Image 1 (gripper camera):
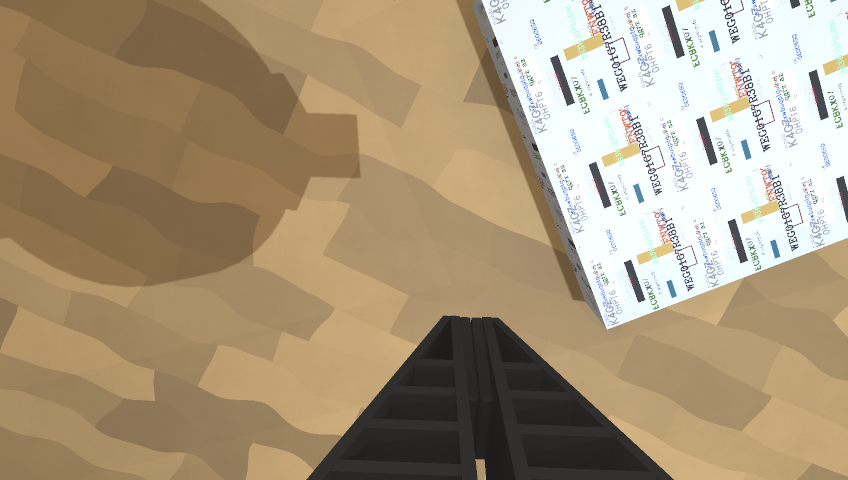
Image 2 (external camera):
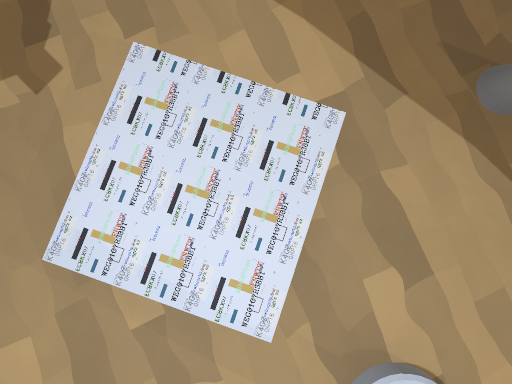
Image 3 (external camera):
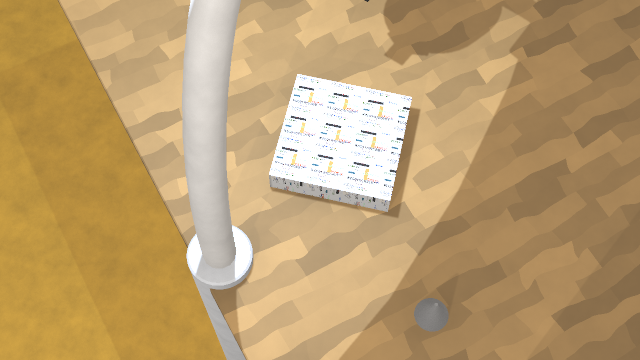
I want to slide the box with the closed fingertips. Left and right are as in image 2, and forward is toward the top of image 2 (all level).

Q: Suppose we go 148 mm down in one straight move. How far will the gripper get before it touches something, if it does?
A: All the way
